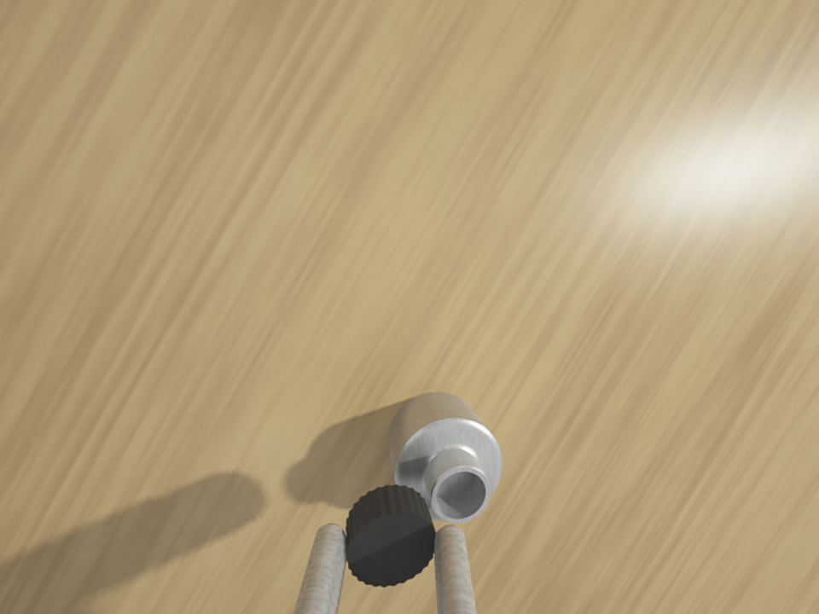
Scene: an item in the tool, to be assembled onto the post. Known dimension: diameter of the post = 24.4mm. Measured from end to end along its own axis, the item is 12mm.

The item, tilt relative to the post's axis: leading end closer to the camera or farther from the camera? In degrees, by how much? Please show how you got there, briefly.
If it were straight, the item would be seen about 40° from end-on
It's seen about 47° from end-on
Its rear end leans 47 - 40 = 7° farther from the camera, so its leading end points closer to the camera
Answer: Closer, 7 degrees

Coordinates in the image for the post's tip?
(461, 495)

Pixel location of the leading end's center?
(387, 519)

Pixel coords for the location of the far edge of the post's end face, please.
(468, 521)

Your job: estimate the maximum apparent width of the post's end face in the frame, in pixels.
61 px

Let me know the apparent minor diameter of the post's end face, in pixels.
52 px

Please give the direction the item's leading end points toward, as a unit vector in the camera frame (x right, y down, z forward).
[-0.21, -0.24, 0.95]

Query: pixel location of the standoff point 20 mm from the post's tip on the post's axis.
(480, 537)

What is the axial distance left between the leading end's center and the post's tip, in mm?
4.2 mm

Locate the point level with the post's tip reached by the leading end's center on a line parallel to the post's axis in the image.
(386, 511)

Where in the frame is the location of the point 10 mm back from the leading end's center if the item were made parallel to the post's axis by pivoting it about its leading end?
(390, 542)
